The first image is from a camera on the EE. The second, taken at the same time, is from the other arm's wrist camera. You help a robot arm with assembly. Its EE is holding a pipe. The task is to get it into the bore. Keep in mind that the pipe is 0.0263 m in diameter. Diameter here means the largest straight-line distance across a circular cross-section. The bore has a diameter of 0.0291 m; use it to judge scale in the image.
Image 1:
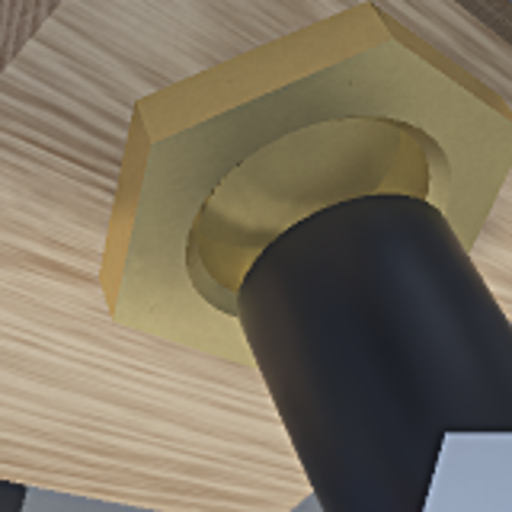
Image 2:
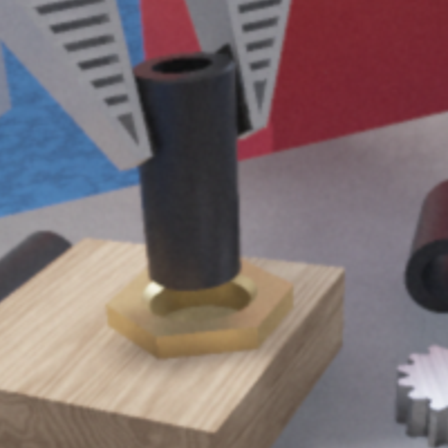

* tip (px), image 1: (346, 279)
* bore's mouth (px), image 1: (322, 226)
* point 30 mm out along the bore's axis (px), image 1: (430, 432)
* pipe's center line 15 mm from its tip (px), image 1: (400, 381)
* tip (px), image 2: (194, 270)
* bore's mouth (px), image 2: (199, 294)
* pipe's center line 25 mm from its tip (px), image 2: (188, 182)
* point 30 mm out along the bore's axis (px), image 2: (192, 191)
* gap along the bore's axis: 7.5 mm
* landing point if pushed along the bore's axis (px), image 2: (196, 295)
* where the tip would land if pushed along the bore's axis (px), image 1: (323, 232)
